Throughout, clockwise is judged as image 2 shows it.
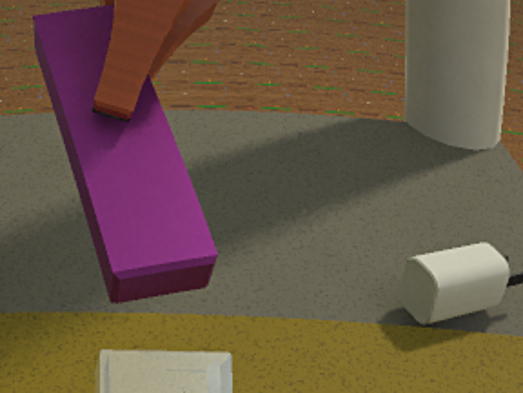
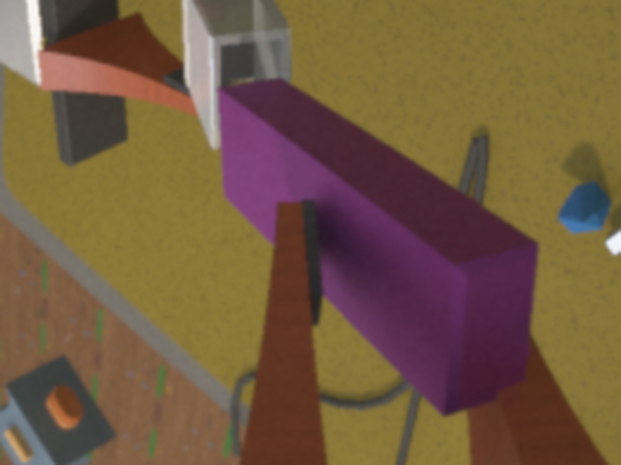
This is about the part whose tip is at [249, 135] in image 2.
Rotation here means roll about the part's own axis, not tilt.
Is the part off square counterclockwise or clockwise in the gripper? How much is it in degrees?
Counterclockwise, 2.0 degrees

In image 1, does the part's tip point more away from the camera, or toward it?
Toward
